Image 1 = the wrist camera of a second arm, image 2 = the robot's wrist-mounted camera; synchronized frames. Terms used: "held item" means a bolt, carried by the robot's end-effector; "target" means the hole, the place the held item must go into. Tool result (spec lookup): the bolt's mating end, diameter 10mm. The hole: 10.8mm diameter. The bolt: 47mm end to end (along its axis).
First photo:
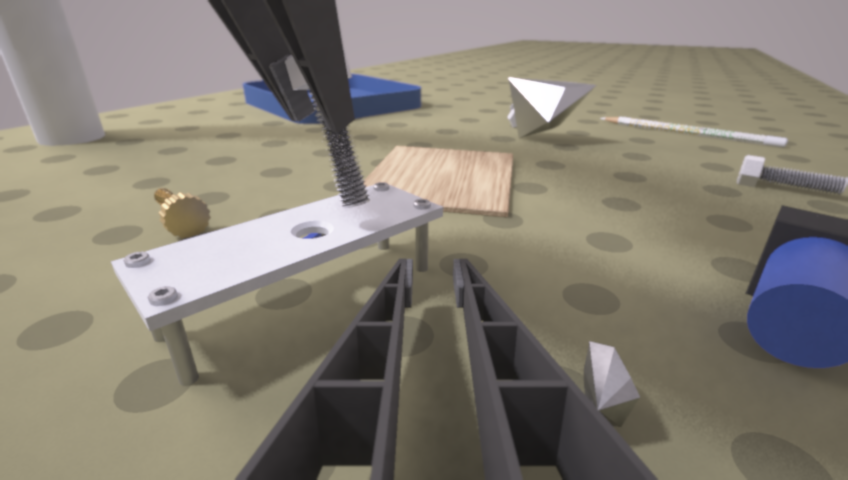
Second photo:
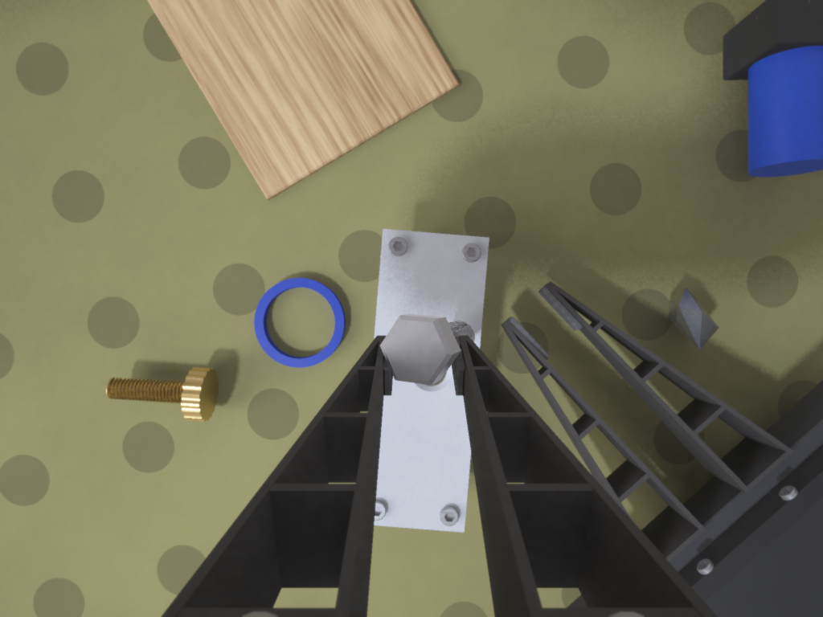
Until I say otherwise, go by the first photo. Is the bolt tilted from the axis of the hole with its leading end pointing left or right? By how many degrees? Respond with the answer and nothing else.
11° right
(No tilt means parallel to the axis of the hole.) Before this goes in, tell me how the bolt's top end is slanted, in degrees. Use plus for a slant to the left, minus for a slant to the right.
+11°
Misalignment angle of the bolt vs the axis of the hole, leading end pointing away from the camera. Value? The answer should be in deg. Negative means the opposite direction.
-15
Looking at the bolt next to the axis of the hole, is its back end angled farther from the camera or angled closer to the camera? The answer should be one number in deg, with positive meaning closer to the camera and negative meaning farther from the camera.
-15
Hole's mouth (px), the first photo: (312, 229)
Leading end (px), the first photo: (356, 204)
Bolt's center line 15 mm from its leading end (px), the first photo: (343, 158)
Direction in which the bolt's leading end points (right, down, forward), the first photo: [0.23, 0.94, 0.25]
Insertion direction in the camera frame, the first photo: [-0.01, 0.89, 0.46]
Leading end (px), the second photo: (460, 336)
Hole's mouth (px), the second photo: (431, 370)
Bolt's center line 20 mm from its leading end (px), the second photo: (444, 341)
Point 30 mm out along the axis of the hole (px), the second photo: (435, 385)
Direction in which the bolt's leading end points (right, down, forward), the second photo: [0.31, -0.03, 0.95]
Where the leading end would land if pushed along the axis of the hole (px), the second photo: (457, 334)
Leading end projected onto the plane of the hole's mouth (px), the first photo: (357, 225)
